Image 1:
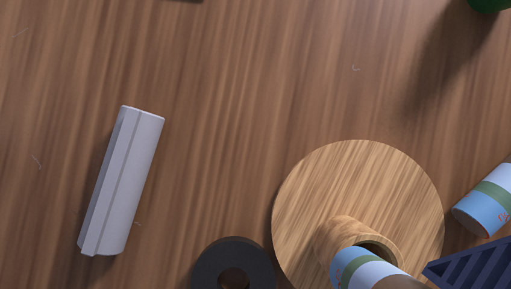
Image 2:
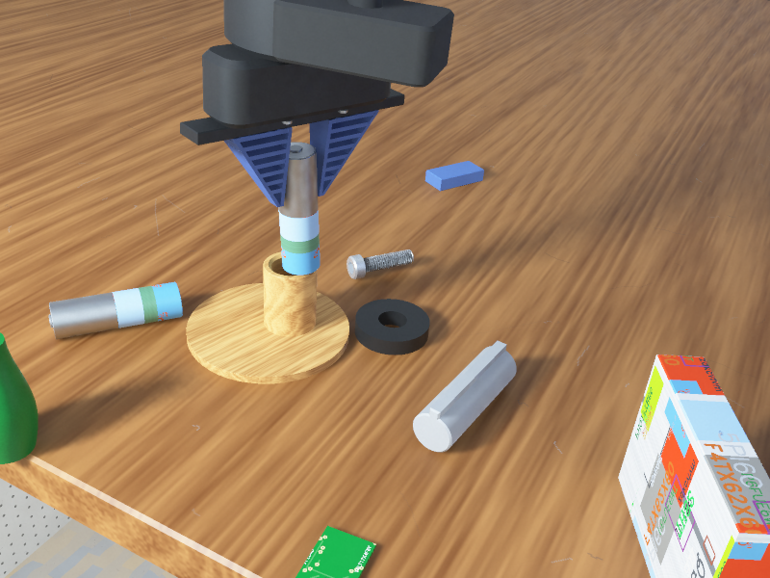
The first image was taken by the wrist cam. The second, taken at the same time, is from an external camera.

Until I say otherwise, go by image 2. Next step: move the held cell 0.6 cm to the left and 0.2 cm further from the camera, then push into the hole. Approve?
No. Swing the held cell's rear end 3° to the right and 2° further from the camera, pivoting on its leading end. Then make that move, and slide it straight in.
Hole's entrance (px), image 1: (368,270)
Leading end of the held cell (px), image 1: (354,272)
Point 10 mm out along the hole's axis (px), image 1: (378,279)
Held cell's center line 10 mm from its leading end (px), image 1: (364,280)
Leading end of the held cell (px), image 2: (301,265)
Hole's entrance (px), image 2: (290,264)
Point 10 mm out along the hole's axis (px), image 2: (290,248)
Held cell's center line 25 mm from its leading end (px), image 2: (299,226)
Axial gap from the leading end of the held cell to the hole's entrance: 0.1 cm
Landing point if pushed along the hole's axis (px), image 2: (301,266)
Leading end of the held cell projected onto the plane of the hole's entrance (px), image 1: (353,271)
